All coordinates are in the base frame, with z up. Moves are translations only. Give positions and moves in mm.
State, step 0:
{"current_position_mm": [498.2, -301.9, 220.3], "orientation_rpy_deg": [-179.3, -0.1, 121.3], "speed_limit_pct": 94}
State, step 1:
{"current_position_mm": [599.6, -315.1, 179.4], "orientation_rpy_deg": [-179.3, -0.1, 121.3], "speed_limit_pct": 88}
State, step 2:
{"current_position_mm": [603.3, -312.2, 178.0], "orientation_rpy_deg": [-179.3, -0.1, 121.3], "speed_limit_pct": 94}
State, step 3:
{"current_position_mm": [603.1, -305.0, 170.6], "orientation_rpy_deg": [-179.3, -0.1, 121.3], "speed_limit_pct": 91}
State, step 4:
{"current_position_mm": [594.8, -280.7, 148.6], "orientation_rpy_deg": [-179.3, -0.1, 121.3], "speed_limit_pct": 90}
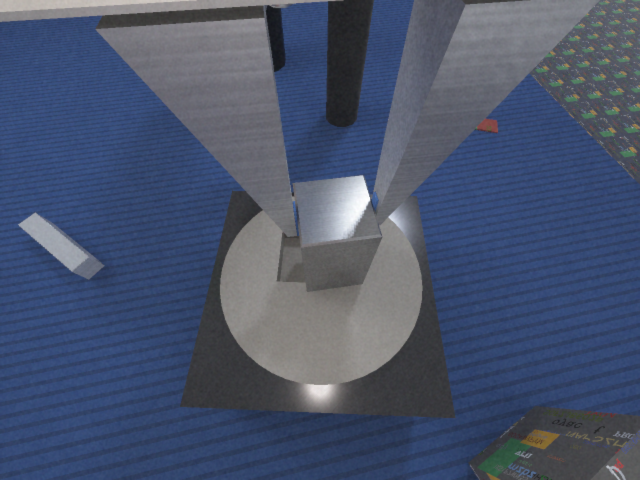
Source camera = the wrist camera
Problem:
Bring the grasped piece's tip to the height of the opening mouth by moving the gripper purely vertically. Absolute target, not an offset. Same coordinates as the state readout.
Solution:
[594.8, -280.7, 147.1]
